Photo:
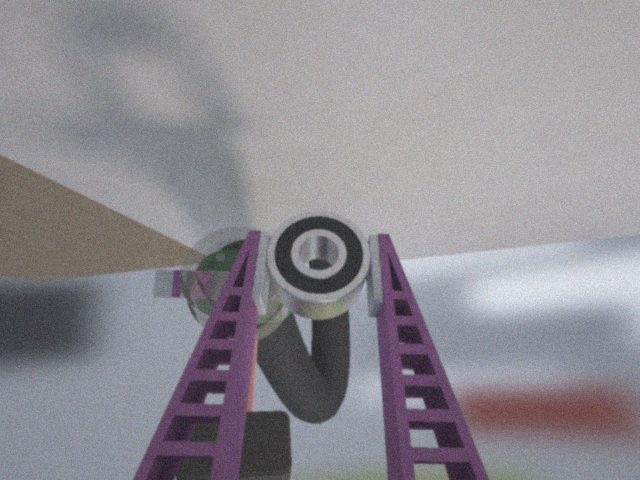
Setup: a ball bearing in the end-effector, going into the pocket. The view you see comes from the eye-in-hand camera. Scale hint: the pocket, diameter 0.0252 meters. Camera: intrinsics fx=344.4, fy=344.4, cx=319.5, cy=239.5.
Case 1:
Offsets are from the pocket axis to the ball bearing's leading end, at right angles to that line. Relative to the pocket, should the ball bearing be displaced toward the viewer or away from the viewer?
Away from the viewer
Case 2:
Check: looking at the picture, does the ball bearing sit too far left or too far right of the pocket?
Too far right
